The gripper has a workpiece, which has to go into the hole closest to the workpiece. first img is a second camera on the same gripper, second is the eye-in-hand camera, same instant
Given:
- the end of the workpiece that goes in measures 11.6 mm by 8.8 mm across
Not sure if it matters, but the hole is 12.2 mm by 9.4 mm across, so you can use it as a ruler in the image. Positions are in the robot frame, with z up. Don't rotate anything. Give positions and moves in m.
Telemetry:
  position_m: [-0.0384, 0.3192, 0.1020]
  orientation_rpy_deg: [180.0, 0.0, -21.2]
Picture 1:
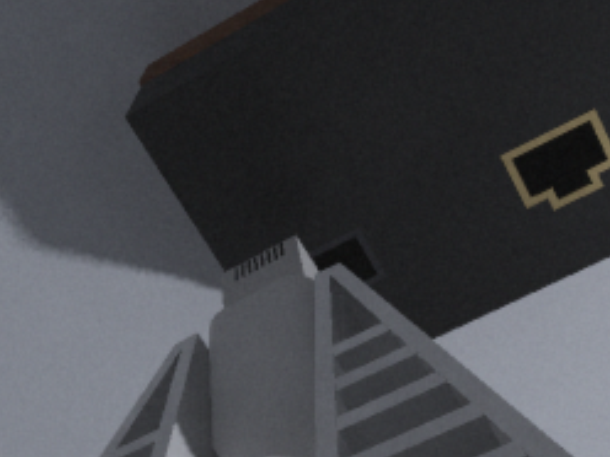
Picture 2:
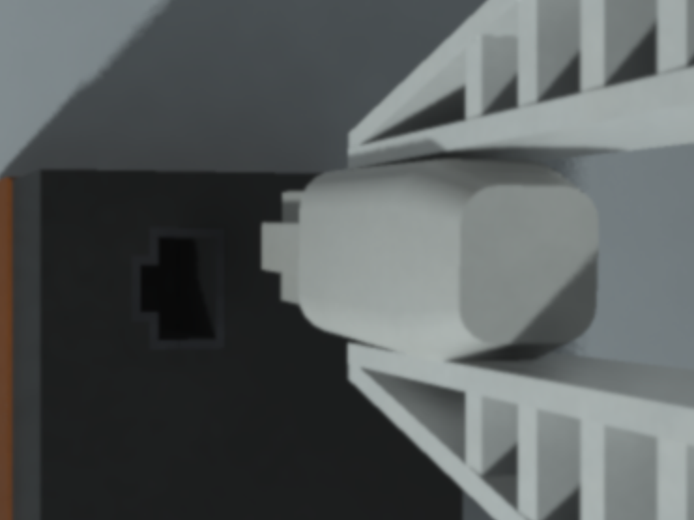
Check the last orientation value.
[180.0, 0.0, -21.2]
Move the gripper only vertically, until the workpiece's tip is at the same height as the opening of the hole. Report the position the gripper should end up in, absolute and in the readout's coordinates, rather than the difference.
[-0.0384, 0.3192, 0.0899]
